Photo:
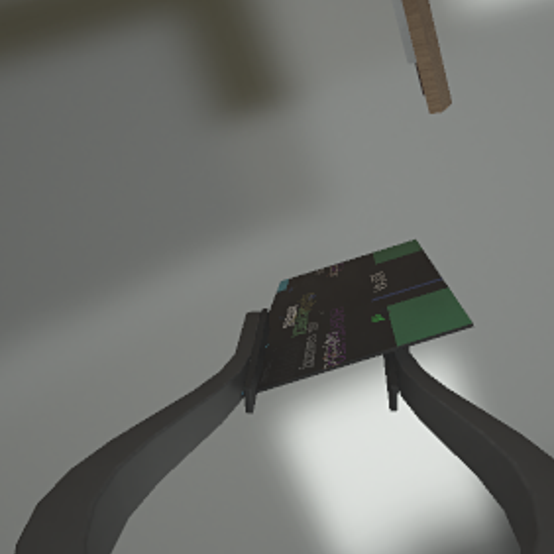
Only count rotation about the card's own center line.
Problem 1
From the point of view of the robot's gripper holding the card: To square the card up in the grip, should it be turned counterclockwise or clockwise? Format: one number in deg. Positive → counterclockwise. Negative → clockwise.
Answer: -17.5
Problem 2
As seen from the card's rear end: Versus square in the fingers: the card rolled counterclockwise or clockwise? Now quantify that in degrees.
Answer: Counterclockwise, 17.5 deg
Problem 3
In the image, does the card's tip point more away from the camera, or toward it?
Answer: Away
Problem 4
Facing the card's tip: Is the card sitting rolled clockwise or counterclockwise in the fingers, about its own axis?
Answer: Clockwise
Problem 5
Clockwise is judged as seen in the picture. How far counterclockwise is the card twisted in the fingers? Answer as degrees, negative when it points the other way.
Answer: +17.5
